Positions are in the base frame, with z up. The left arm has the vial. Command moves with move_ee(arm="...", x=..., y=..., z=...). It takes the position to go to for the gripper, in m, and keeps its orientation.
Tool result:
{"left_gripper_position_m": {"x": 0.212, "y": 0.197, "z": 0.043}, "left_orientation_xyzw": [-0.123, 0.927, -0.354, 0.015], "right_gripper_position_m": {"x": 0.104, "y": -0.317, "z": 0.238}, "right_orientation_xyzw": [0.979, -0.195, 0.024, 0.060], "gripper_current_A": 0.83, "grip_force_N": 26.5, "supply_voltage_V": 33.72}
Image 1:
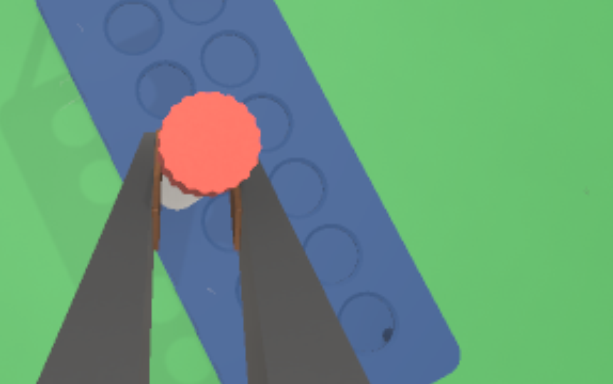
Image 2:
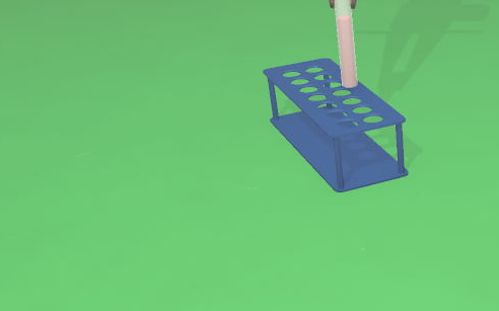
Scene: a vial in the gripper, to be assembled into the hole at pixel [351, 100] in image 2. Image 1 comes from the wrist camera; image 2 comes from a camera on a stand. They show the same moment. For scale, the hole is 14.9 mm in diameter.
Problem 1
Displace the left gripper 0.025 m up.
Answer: move_ee(arm="left", x=0.212, y=0.197, z=0.068)
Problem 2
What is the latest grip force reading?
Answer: 26.5 N
